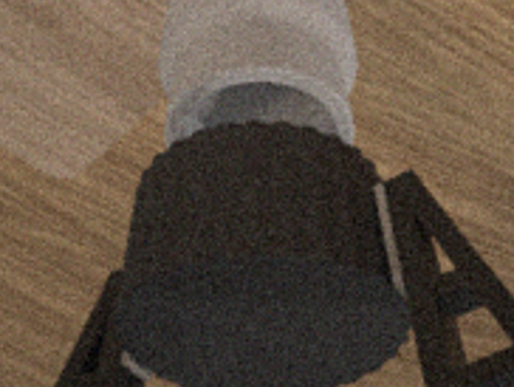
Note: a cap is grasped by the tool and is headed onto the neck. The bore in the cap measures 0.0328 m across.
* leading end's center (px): (260, 205)
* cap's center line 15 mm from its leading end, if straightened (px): (262, 278)
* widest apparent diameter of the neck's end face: 183 px
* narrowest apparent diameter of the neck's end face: 126 px
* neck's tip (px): (259, 138)
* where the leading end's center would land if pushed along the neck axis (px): (259, 138)
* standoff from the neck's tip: 16.4 mm
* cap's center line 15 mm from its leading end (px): (262, 278)
